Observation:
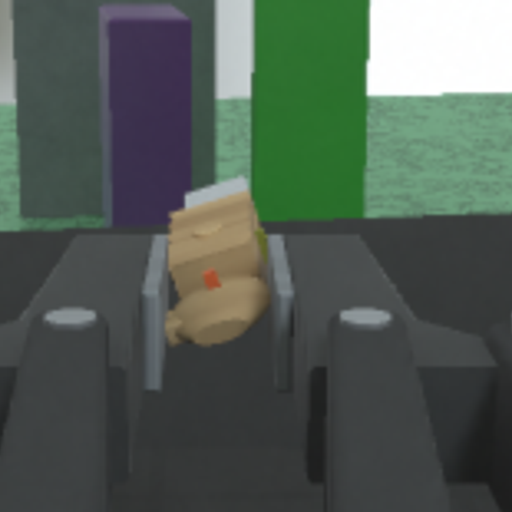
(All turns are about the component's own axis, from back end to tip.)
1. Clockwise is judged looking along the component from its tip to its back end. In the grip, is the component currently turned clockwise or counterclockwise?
clockwise
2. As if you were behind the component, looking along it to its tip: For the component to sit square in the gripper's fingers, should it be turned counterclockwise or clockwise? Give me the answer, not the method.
clockwise
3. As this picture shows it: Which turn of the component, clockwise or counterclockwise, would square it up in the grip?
clockwise
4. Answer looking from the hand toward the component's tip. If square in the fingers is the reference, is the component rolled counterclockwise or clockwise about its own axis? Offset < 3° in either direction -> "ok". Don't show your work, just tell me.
counterclockwise
